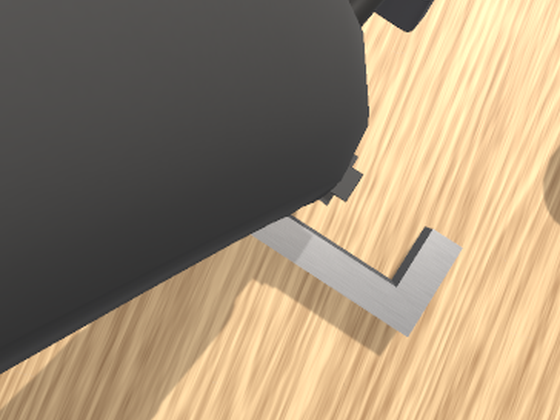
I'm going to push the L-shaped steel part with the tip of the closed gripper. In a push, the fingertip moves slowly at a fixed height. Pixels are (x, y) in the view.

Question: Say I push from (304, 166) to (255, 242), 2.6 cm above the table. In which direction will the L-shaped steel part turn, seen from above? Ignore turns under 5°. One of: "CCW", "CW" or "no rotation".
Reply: CCW
